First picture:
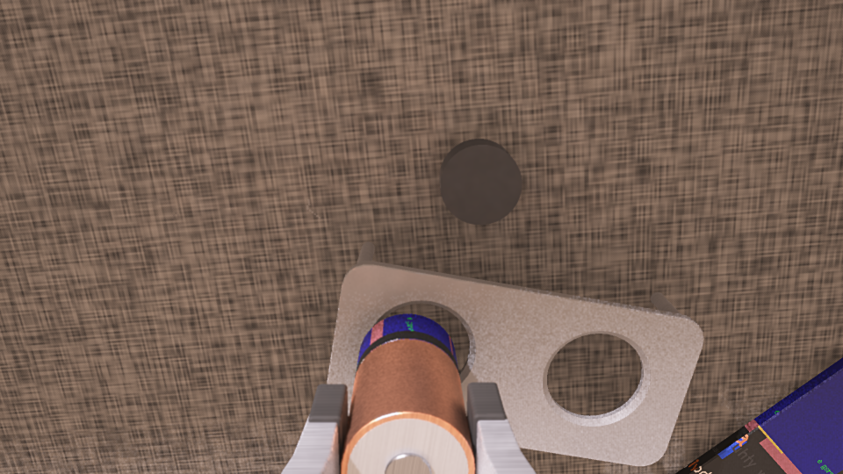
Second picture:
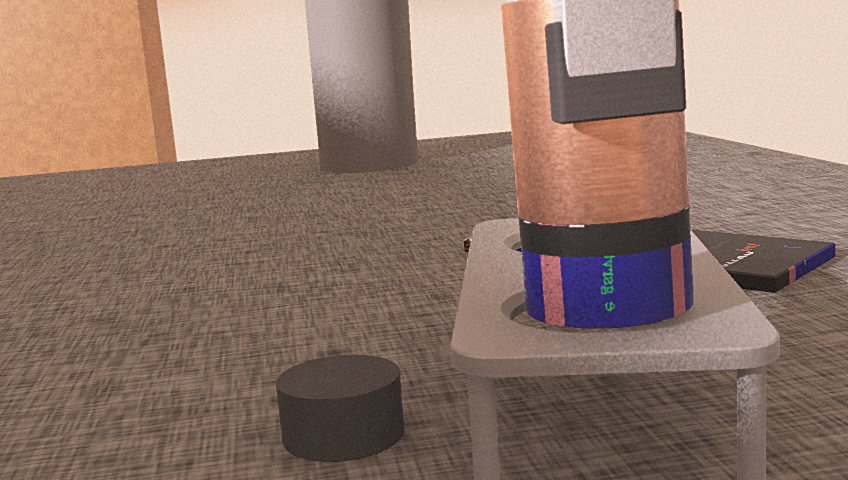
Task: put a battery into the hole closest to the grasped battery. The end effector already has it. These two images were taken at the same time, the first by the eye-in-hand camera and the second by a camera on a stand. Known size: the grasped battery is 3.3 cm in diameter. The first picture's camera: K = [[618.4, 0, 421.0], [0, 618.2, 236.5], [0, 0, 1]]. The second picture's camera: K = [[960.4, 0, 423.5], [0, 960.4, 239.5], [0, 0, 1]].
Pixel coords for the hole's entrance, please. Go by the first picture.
(421, 350)
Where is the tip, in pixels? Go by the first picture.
(407, 358)
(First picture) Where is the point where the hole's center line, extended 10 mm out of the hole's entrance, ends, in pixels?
(421, 365)
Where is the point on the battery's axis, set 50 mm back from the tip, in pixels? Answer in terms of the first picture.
(407, 445)
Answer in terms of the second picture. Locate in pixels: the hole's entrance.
(591, 304)
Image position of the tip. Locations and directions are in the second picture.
(608, 305)
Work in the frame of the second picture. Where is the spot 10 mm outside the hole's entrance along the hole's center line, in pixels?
(589, 257)
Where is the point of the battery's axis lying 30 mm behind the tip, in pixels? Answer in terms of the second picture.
(598, 157)
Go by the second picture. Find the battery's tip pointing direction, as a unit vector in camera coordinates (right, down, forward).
[0.10, 0.98, 0.18]
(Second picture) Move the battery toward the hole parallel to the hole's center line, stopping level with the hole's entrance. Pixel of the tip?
(608, 309)
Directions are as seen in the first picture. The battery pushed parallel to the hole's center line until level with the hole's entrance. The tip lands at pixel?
(407, 357)
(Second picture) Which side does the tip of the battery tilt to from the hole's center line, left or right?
Right
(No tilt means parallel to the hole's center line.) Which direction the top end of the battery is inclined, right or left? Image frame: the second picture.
It is inclined to the left.
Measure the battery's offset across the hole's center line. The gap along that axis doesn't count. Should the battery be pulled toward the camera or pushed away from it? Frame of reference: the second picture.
pushed
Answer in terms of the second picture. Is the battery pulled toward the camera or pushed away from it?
pulled
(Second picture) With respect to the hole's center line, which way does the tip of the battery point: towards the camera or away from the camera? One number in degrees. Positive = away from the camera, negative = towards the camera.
-1
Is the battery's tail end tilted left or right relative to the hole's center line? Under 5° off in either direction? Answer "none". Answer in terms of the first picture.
none
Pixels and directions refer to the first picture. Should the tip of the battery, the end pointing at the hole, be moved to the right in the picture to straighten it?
Yes
